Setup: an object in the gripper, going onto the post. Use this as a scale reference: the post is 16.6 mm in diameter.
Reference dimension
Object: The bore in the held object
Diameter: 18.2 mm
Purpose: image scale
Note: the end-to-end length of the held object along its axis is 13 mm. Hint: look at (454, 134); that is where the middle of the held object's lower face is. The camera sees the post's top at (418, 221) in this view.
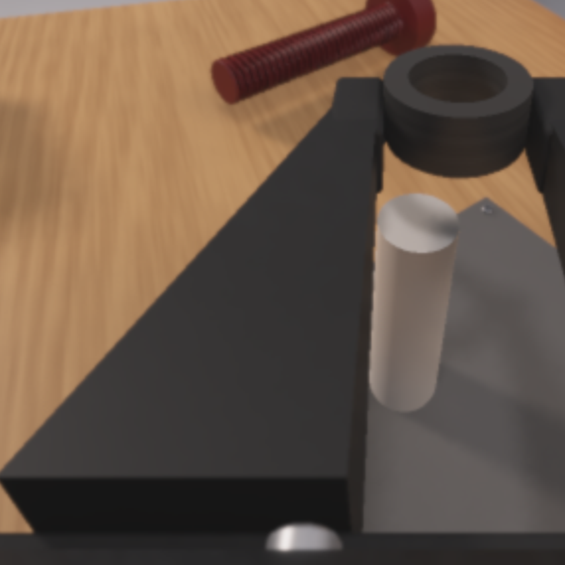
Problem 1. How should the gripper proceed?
Swing the object's top 3 degrees right, pivoting on its lower end. Shift the object 5.0 mm left and 6.3 mm closer to the camera. Then slide it straight on.
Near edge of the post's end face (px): (414, 252)
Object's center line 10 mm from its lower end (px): (456, 90)
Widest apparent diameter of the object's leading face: 141 px
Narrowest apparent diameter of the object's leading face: 81 px
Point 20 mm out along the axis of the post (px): (426, 140)
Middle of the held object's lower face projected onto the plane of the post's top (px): (445, 203)
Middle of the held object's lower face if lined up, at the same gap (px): (425, 150)
